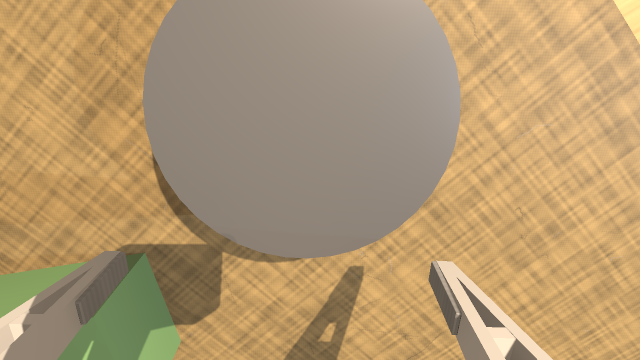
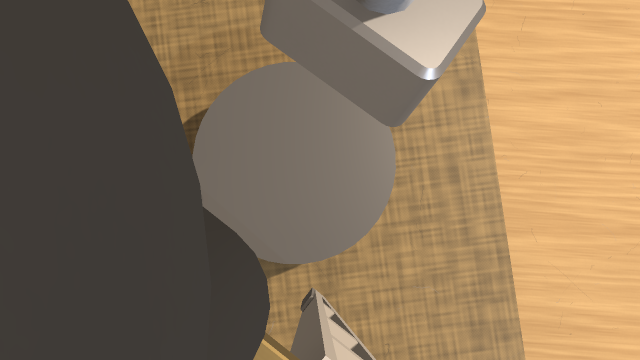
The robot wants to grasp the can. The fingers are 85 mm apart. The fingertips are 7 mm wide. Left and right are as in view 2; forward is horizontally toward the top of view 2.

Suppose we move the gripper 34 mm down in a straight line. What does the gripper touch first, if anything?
Nothing
